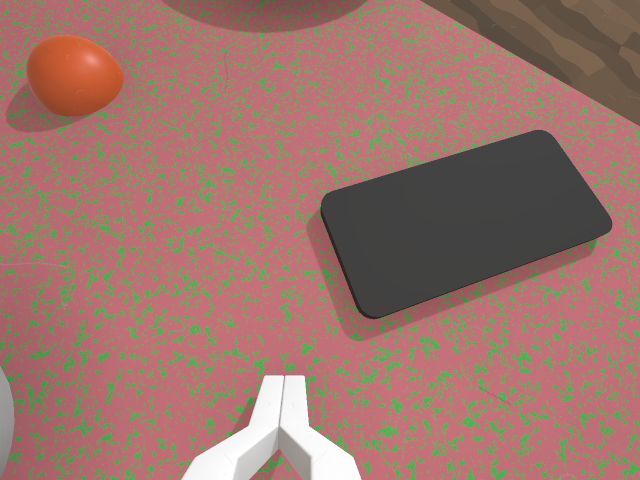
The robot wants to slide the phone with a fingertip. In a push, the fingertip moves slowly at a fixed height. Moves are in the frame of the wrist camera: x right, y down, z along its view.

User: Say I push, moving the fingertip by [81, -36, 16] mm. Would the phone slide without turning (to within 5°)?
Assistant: Yes.
